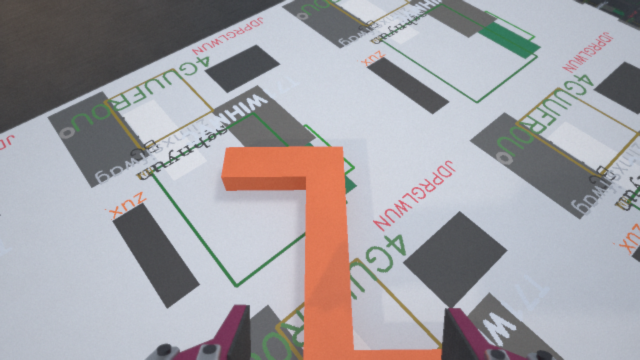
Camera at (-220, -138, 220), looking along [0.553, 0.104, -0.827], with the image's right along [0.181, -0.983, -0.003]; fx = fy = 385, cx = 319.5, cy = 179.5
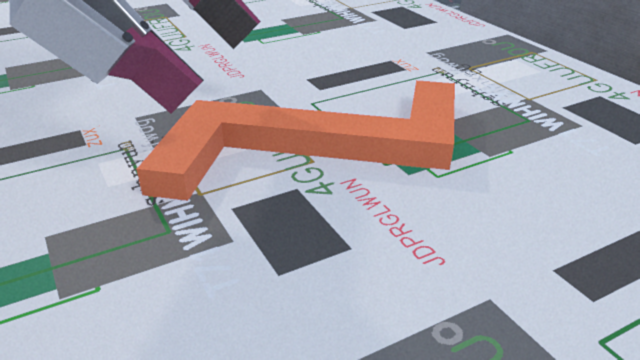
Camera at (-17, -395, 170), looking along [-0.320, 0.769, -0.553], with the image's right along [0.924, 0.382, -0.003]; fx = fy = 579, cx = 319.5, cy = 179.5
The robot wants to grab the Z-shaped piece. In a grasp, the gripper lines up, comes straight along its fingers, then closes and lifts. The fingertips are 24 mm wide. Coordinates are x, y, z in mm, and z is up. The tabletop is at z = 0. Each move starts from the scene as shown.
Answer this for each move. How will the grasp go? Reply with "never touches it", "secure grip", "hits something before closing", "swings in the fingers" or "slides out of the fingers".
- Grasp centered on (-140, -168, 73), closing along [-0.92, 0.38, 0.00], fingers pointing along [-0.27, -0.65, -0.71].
never touches it
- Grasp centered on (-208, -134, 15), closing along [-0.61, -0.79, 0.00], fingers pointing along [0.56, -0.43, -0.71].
slides out of the fingers
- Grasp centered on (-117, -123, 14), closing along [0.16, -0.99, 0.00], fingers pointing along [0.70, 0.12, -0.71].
secure grip
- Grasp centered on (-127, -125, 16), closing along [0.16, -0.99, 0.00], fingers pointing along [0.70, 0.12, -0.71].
secure grip
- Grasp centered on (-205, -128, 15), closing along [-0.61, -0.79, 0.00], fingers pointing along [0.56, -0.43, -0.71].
slides out of the fingers
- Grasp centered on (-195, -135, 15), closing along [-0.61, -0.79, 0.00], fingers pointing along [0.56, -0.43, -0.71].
slides out of the fingers
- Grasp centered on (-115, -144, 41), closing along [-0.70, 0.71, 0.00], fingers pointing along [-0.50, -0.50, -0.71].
never touches it
